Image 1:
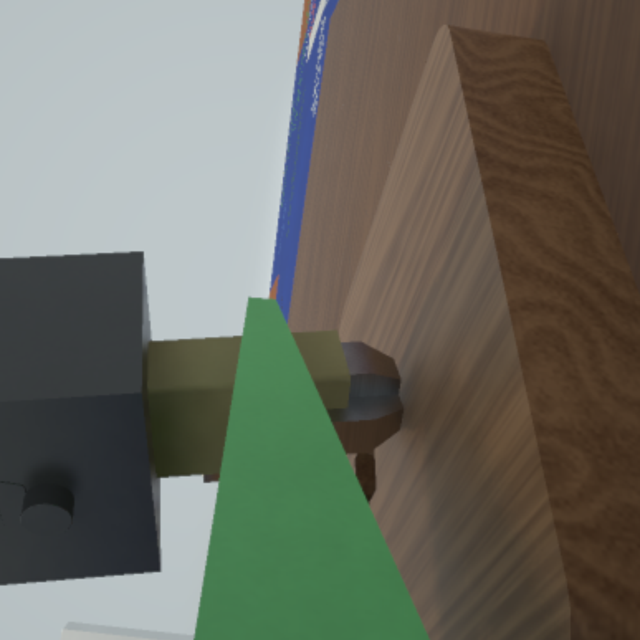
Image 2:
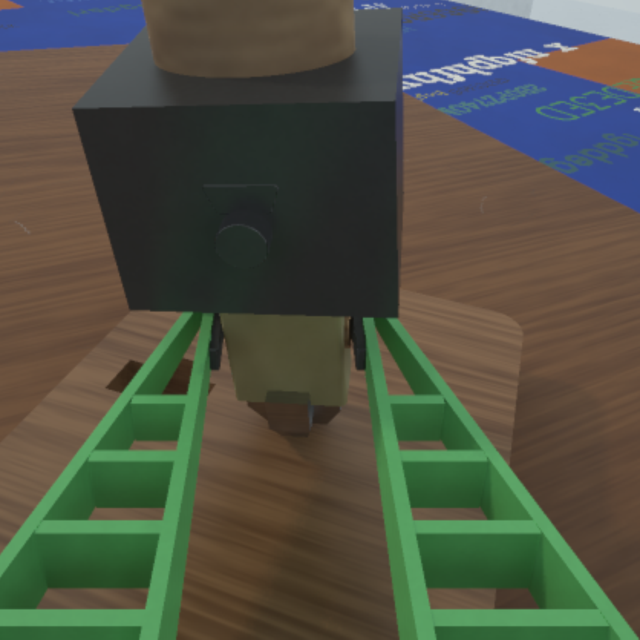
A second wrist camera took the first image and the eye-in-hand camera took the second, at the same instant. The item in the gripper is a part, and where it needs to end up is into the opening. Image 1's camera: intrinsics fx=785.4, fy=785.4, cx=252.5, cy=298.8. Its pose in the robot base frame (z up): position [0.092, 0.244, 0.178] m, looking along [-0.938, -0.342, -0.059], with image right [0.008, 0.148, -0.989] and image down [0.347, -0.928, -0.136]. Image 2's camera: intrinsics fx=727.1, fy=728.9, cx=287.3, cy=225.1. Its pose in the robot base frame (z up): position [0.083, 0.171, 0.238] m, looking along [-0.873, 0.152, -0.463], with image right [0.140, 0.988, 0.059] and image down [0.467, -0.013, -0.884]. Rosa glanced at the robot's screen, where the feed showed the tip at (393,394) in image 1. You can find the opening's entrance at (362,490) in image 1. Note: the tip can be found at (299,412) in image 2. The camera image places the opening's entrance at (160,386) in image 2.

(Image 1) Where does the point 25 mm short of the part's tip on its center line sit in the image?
(231,405)
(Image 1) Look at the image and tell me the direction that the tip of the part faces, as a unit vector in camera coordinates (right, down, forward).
[0.99, -0.06, 0.09]
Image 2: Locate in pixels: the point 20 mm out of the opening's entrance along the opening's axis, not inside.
(158,297)
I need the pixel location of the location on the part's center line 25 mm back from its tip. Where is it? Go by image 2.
(285,306)
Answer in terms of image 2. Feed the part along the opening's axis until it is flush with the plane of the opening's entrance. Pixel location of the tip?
(298,419)
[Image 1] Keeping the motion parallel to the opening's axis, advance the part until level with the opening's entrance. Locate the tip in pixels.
(403,395)
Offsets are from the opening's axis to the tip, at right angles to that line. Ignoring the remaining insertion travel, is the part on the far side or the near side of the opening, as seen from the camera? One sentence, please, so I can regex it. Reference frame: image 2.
It is on the near side.
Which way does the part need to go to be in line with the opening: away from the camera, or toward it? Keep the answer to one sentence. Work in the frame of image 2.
It needs to go away from the camera.
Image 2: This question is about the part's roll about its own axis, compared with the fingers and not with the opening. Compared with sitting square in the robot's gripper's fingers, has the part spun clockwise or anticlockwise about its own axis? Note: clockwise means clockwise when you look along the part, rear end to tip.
clockwise
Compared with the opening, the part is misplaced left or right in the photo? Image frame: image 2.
Right
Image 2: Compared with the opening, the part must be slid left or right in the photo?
Left
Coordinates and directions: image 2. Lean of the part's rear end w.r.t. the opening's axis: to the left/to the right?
left
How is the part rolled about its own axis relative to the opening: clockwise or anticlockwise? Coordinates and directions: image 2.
anticlockwise
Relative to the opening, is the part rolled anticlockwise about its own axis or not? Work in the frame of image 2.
yes
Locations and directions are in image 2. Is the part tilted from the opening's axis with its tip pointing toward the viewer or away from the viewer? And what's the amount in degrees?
6.2° away
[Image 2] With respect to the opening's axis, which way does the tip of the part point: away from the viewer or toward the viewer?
away
